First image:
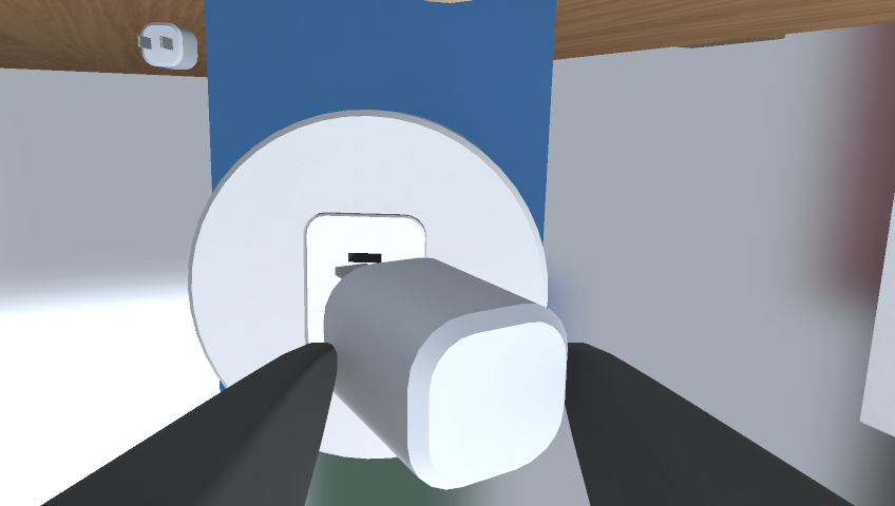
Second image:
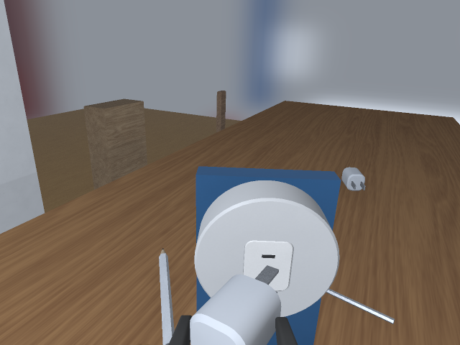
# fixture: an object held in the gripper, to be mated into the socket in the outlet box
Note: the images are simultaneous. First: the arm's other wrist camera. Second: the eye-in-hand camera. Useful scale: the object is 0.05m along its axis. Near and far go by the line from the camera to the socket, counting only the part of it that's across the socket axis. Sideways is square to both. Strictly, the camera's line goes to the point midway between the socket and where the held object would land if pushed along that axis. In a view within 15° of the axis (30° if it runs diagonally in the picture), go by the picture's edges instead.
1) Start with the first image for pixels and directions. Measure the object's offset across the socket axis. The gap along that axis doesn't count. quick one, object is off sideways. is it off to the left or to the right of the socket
to the left
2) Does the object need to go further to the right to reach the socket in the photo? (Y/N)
Y
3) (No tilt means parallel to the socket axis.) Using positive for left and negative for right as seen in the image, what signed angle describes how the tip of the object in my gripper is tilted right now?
28°
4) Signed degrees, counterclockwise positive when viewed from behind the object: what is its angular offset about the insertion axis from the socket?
+2
